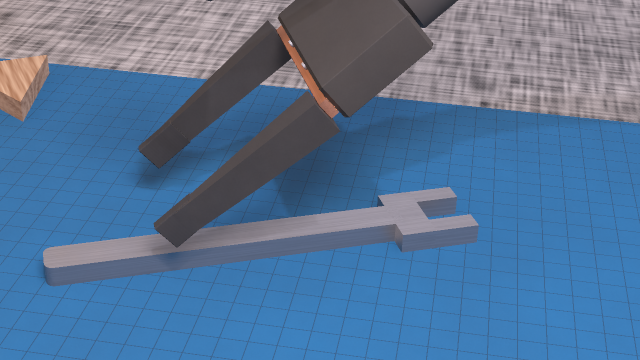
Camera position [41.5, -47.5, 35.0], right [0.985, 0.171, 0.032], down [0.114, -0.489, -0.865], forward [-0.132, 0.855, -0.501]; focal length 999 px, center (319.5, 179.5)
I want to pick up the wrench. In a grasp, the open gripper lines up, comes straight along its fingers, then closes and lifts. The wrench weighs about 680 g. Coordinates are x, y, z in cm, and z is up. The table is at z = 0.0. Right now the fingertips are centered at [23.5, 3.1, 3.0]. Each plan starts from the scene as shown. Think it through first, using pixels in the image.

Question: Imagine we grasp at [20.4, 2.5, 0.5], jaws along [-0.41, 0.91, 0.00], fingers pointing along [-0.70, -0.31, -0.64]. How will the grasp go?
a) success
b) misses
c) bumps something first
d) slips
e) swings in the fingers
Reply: Open fingertips: [102, 192] and [112, 267]
Their height above the table: 0.5 cm
Way in: a finger hits the wrench at [152, 253].
Answer: c

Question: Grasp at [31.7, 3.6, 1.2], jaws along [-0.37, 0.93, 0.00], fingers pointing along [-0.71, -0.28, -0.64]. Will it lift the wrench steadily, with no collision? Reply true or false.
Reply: Open fingertips: [275, 193] and [300, 270]
Their height above the table: 1.2 cm
Way in: clear.
The fingers overlap it by 1.1 cm from their tips.
Width at the pads: 2.2 cm
Once gripped, the pads press on it about 5° from head-on.
Weight: about 680 g
Center of mass: [284, 236]
The pads can hold that.
Answer: true
